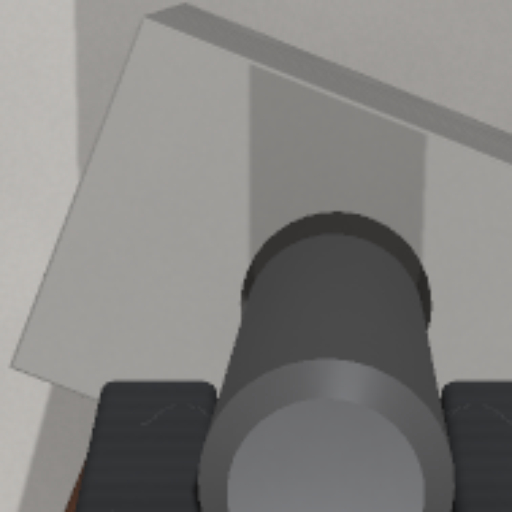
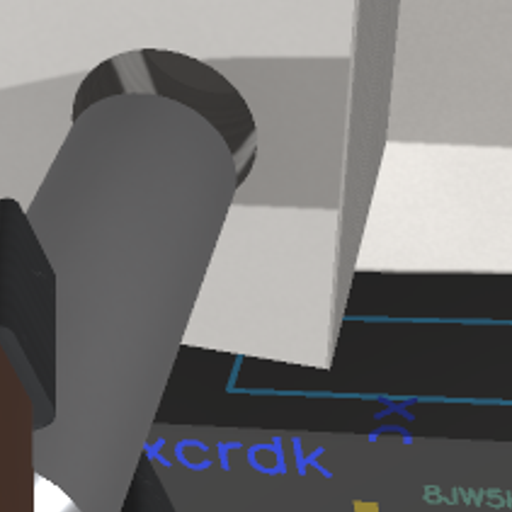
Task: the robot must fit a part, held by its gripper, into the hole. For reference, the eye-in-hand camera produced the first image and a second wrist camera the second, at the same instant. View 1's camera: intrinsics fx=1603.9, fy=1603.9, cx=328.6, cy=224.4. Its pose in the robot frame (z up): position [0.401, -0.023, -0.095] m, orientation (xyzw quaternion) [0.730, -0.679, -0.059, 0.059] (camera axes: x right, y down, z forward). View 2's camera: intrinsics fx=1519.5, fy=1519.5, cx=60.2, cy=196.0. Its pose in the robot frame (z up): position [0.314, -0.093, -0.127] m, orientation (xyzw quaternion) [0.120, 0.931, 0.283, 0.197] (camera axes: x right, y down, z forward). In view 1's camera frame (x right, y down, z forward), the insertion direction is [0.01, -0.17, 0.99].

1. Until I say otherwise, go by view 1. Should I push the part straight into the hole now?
Yes. It's lined up and straight, so guide it straight in.
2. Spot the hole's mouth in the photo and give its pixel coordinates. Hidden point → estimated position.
[336, 306]
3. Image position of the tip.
[334, 317]
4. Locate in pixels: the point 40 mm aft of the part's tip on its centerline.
[327, 448]
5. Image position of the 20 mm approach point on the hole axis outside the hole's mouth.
[335, 357]
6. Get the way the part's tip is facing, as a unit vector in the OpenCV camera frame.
[0.01, -0.17, 0.99]
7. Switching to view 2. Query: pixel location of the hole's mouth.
[163, 131]
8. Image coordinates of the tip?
[154, 156]
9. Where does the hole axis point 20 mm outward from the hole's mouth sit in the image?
[105, 258]
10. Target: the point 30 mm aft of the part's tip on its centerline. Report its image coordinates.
[60, 368]
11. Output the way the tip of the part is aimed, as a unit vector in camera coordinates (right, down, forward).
[0.29, -0.58, 0.76]
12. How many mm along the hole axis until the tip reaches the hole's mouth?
4 mm
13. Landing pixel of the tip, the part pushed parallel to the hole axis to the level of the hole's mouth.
[165, 132]
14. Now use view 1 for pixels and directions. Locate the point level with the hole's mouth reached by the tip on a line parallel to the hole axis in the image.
[334, 307]
